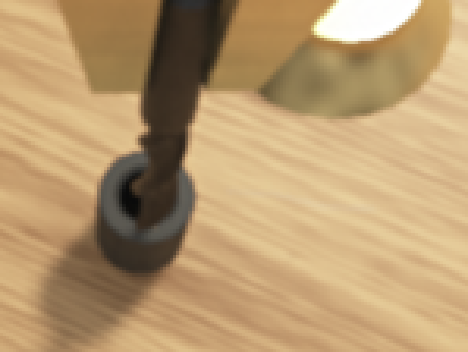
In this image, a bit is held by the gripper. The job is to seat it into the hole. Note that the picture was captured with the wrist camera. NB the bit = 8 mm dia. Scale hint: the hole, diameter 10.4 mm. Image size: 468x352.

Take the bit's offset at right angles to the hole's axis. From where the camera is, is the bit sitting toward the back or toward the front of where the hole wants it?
front

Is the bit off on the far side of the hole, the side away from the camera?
No

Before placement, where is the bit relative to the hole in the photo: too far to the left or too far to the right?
It's too far to the right.
